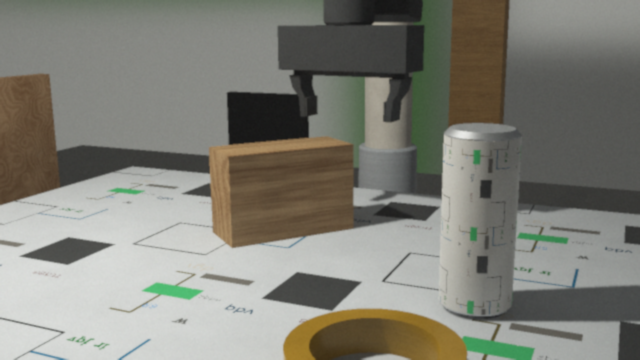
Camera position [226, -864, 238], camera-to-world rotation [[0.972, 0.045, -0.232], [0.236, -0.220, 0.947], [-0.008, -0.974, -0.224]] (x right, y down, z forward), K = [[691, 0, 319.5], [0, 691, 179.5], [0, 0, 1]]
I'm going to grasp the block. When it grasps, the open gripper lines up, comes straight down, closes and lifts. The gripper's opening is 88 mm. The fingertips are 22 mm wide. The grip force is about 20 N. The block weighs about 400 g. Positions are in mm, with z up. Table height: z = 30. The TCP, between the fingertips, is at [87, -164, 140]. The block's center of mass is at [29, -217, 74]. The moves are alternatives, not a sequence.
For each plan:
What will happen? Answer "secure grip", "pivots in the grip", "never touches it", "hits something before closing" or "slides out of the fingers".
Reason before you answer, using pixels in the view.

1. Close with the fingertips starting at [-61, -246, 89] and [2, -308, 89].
Open fingertips: [186, 175] and [222, 194]
Their height above the table: 59 mm
Way in: clear.
Between the pads: nothing. They close 5 mm to the side of it.
Answer: never touches it

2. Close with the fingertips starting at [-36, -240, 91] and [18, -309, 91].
Open fingertips: [212, 174] and [239, 193]
Their height above the table: 61 mm
Way in: a finger hits the block at [221, 146].
Answer: hits something before closing

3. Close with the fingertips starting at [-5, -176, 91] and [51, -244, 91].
Open fingertips: [262, 162] and [295, 178]
Their height above the table: 61 mm
Way in: clear.
The fingers overlap it by 27 mm from their tips.
Width at the pads: 57 mm
Once gripped, the pads press on it head-on.
Weight: about 400 g
Center of mass: [282, 188], 1 mm horizontally from the middle of where it's gripped
The pads can hold that.
Answer: secure grip

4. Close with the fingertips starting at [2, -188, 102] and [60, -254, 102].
Open fingertips: [264, 154] and [301, 170]
Their height above the table: 72 mm
Way in: clear.
The fingers overlap it by 16 mm from their tips.
Width at the pads: 57 mm
Once gripped, the pads press on it head-on.
Weight: about 400 g
Center of mass: [282, 188], 1 mm horizontally from the middle of where it's gripped
The pads can hold that.
Answer: secure grip

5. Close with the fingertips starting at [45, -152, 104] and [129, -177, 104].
Open fingertips: [312, 148] and [387, 155]
Their height above the table: 74 mm
Way in: clear.
The fingers overlap it by 14 mm from their tips.
They meet a corner or a slope.
That's too steep for friction to hold.
Answer: slides out of the fingers

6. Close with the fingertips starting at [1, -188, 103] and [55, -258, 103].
Open fingertips: [264, 153] and [296, 169]
Their height above the table: 73 mm
Way in: clear.
The fingers overlap it by 15 mm from their tips.
Width at the pads: 58 mm
Once gripped, the pads press on it head-on.
Weight: about 400 g
Center of mass: [282, 188], 4 mm horizontally from the middle of where it's gripped
The pads can hold that.
Answer: secure grip
